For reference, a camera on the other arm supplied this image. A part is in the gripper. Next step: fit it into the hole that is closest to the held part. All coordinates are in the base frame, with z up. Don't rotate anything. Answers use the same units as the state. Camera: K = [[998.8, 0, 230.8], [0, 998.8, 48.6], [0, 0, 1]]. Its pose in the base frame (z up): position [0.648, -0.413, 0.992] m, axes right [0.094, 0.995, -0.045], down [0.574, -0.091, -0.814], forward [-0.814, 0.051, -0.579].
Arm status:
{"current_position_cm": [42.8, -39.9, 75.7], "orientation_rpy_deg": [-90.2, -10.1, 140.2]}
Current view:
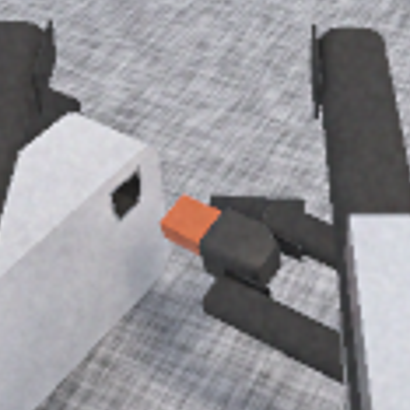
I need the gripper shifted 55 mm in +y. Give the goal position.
[42.8, -34.4, 75.7]
